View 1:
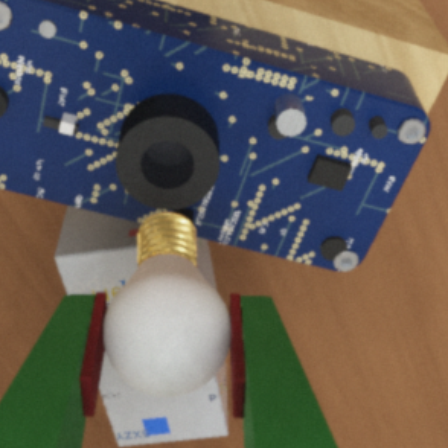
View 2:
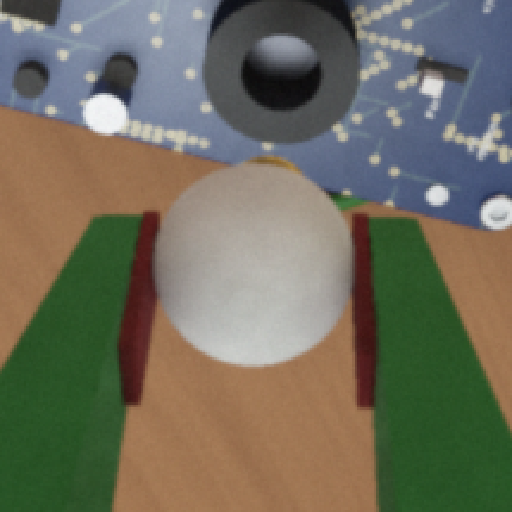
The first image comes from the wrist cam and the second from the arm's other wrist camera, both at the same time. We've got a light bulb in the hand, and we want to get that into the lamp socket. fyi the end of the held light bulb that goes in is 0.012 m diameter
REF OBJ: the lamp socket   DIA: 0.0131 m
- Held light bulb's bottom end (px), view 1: [167, 231]
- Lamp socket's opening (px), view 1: [167, 165]
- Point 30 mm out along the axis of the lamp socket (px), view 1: [162, 234]
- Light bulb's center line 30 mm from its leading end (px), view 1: [167, 349]
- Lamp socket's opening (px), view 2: [281, 74]
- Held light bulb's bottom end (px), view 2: [268, 195]
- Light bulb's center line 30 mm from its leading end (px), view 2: [251, 276]
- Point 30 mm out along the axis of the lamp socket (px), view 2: [277, 162]
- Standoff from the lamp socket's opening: 33.8 mm
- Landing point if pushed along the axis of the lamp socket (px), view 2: [274, 91]
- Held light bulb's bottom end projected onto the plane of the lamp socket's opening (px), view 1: [172, 153]
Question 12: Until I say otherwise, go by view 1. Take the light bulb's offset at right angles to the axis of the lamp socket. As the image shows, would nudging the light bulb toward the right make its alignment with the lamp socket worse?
Yes
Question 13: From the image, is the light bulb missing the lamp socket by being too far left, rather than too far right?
No
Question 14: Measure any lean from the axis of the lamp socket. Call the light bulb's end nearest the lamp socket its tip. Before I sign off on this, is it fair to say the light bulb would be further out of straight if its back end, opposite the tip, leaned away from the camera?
Yes
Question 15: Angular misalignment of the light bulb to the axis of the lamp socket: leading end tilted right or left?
Left
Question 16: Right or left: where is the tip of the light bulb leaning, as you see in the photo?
left
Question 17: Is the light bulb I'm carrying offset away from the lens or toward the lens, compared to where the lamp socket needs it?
It's offset toward the lens.
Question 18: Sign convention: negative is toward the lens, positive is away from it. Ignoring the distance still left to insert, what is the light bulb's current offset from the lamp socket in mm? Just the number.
-3.2
